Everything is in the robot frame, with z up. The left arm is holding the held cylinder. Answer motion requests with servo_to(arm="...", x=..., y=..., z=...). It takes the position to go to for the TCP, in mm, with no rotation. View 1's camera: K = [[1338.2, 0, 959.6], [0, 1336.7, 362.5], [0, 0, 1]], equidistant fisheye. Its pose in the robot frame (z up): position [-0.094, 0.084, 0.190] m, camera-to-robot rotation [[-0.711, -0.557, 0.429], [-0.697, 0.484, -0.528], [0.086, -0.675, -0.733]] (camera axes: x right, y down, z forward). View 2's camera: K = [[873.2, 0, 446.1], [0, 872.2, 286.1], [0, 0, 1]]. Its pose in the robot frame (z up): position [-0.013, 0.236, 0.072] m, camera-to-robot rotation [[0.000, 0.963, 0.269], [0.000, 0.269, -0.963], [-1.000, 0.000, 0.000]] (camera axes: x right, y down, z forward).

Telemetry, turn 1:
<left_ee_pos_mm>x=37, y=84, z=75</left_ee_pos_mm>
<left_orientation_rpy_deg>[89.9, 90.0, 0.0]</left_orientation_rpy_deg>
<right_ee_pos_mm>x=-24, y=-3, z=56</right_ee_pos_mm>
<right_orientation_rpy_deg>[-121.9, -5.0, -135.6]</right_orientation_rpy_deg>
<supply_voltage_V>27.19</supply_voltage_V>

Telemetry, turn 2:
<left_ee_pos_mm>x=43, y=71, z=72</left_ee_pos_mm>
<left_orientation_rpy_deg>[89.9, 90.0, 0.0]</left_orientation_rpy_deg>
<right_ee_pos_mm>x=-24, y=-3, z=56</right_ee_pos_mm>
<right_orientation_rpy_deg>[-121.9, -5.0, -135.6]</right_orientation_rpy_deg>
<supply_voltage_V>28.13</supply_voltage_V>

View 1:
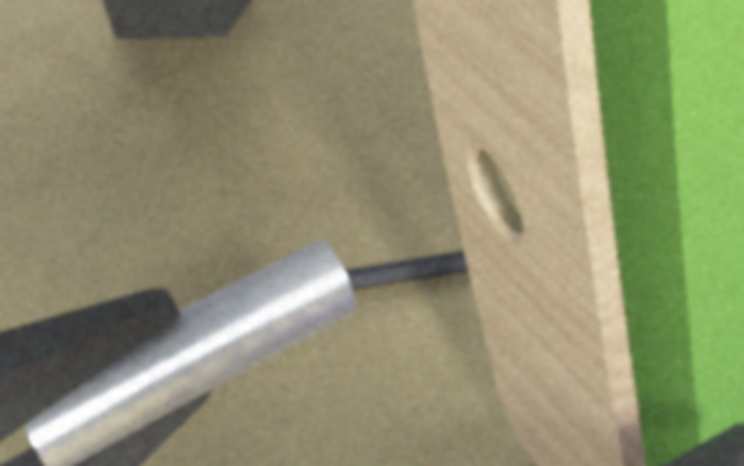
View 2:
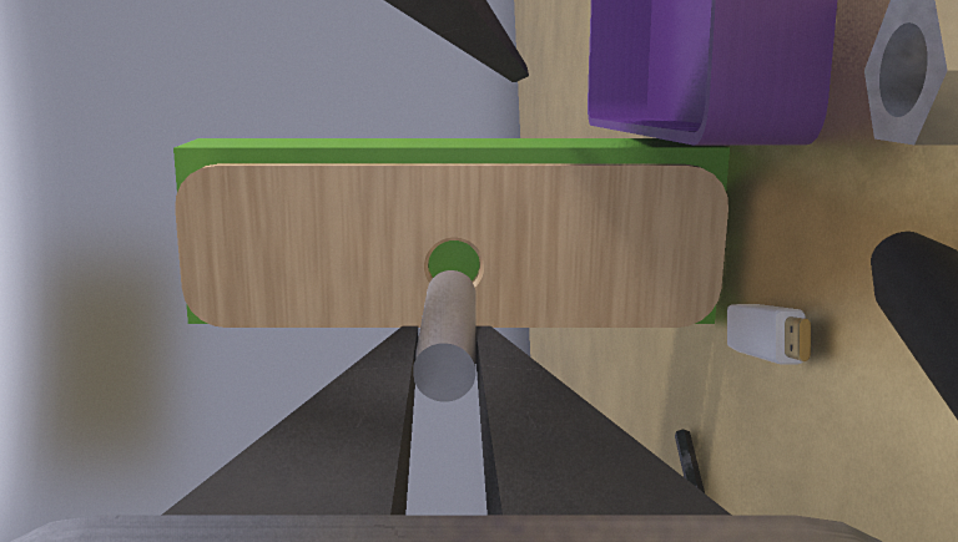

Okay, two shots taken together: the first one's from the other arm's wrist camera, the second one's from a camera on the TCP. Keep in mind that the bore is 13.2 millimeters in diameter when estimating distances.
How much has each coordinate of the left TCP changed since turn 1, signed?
x=6, y=-13, z=-3

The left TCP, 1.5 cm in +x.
servo_to(arm="left", x=58, y=71, z=72)

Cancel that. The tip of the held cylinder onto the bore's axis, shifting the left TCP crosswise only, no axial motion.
servo_to(arm="left", x=43, y=71, z=71)
